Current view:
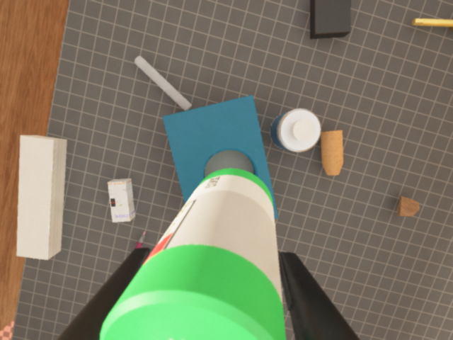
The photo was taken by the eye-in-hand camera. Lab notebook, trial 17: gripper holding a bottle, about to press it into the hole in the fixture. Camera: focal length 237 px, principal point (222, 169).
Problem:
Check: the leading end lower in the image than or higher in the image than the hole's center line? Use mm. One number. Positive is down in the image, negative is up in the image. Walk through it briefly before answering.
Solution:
Leading end at (232, 204), hole at (229, 176)
Gap along the axis ≈ 94.5 mm
Pushed straight in, it lands at (228, 180)
Its miss has a component of 4.1 px down in the image
Scale that way ≈ 0.9 px/mm
Offset = 4.1 / 0.9 = 4.6 mm
Final answer: +4.6
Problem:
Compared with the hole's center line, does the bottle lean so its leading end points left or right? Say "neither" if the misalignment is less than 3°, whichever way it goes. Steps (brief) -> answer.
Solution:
Leading end at (232, 204)
50 mm back along its center line: (221, 248)
If it were straight, that would be at (238, 233)
The difference has a component of 17.0 px left
At about 2.0 px/mm, that's 17.0 / 2.0 = 8.5 mm
Its tail end leans asin(8.5 / 50) = 10° that way, so its leading end points right
Final answer: Right
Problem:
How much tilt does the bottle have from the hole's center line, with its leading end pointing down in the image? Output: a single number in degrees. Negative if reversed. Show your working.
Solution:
Leading end at (232, 204)
50 mm back along its center line: (221, 248)
If it were straight, that would be at (238, 233)
The difference has a component of 16.1 px down in the image
At about 1.91 px/mm, that's 16.1 / 1.91 = 8.4 mm
Its tail end leans asin(8.4 / 50) = 10° that way, so its leading end points up in the image
Final answer: -10
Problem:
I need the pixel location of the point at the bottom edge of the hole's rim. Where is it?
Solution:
(229, 202)
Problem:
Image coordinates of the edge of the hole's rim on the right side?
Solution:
(256, 176)
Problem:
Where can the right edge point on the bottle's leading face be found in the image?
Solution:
(269, 207)
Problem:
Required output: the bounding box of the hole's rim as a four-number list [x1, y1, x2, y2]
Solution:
[203, 150, 255, 201]
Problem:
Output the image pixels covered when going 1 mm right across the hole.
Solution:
0.9
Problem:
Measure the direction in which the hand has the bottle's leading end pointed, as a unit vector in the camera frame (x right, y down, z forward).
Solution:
[0.16, -0.30, 0.94]
